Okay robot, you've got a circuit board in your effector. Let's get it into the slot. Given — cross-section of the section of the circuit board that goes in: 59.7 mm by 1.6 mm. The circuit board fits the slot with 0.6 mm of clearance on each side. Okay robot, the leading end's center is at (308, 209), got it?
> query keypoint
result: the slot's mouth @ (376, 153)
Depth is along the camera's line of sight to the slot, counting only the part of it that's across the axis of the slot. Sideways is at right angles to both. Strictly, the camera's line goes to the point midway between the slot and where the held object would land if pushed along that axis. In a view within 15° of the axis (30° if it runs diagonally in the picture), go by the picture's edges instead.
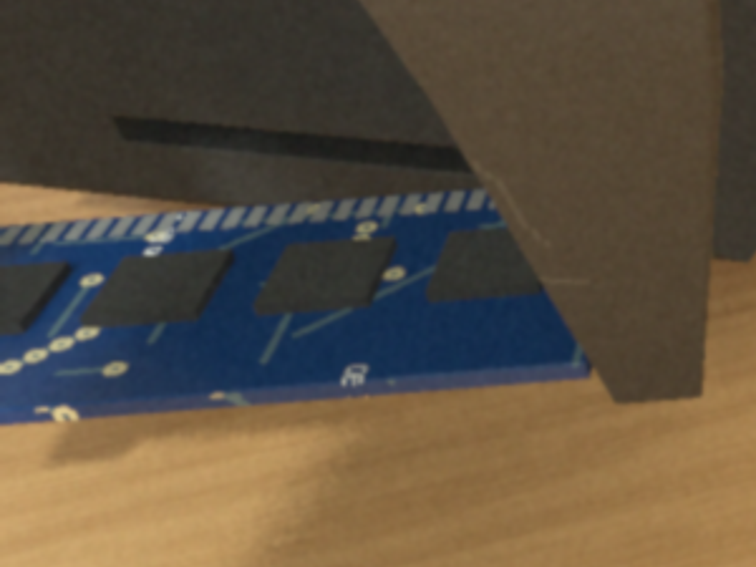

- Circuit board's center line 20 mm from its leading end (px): (242, 324)
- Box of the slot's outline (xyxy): [109, 116, 662, 194]
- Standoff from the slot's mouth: 0.012 m
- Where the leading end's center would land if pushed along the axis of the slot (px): (377, 154)
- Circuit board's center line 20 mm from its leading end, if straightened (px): (166, 322)
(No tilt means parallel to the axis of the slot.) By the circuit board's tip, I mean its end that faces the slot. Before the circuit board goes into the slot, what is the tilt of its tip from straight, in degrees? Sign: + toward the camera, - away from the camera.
-16°
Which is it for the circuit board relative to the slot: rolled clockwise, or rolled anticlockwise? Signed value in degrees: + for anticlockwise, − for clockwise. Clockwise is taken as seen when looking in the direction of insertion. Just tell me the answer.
1
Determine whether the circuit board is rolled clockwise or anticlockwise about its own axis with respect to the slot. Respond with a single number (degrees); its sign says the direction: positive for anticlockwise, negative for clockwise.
1
